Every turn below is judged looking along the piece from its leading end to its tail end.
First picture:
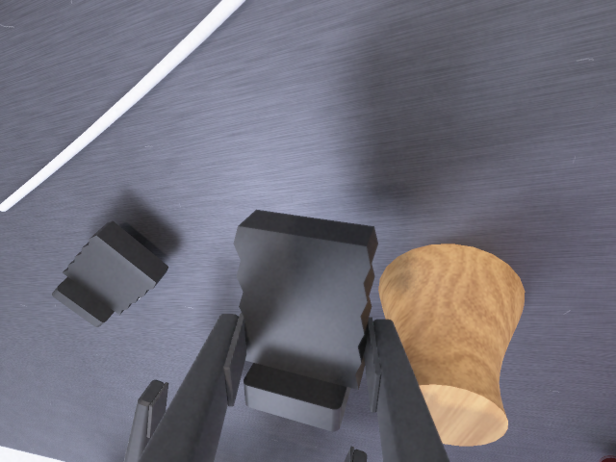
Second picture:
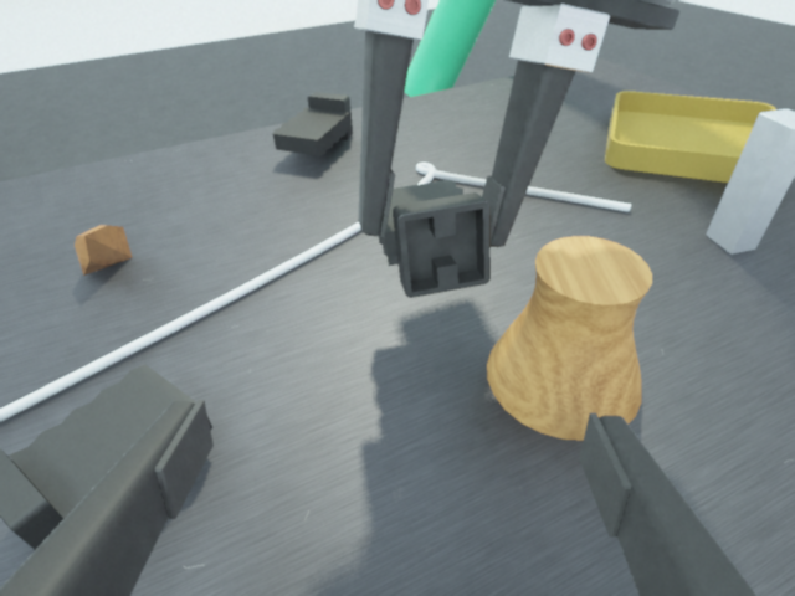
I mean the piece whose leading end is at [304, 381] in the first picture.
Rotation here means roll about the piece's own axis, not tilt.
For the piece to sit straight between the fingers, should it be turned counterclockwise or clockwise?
Clockwise
